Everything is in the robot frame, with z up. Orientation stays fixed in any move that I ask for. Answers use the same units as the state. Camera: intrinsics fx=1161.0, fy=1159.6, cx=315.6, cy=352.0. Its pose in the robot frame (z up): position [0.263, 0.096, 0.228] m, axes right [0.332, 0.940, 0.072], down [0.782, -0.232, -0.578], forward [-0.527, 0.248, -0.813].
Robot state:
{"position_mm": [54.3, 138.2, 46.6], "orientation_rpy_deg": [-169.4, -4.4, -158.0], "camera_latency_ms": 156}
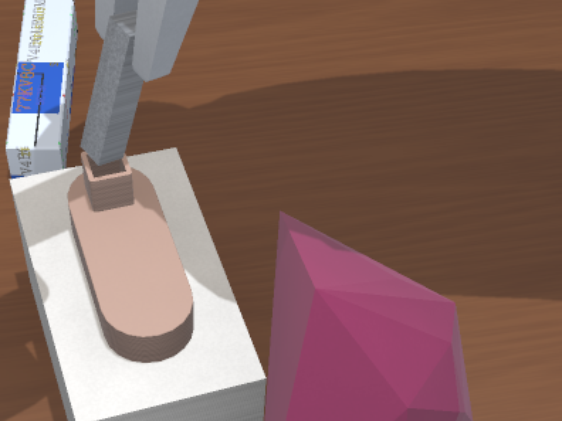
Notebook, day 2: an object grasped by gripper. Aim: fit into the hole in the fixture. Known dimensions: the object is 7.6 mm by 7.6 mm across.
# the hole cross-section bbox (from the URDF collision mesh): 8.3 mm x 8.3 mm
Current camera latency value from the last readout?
156 ms
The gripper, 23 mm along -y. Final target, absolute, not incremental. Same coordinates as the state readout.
[54.3, 115.2, 46.6]
